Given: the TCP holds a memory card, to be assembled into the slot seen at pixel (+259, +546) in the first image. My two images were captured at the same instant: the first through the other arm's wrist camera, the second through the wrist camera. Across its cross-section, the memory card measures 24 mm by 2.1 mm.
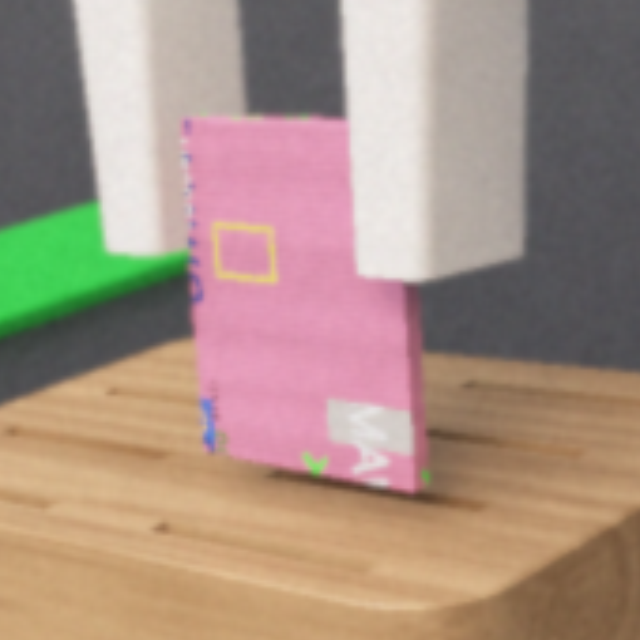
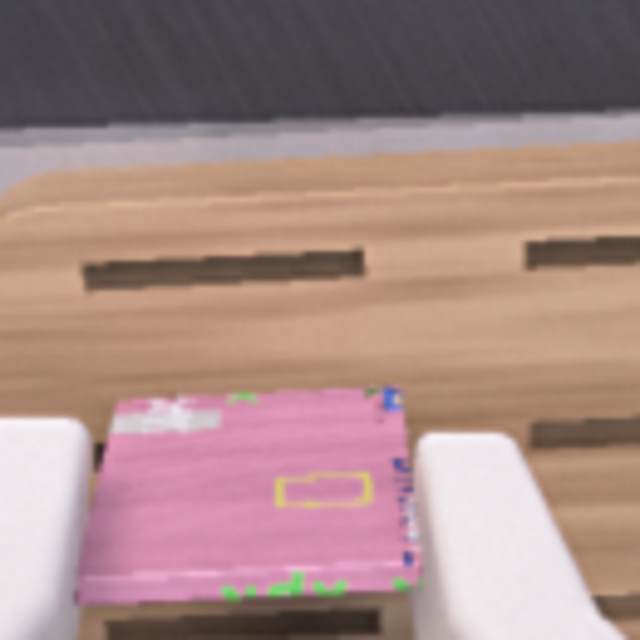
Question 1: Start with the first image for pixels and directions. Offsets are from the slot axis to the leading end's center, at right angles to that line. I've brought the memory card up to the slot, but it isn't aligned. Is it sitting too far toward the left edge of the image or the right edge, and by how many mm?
The right edge, 5.4 mm
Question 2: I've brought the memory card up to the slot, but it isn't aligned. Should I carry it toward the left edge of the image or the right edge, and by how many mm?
The left edge, 5.4 mm
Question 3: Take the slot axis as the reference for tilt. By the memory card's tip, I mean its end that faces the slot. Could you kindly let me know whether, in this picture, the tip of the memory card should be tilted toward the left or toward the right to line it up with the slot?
The tip should be tilted toward the right.
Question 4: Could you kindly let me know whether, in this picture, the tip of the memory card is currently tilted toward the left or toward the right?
The tip is tilted toward the left.
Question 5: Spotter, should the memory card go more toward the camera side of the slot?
Yes
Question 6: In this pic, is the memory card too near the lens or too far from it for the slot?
Too far
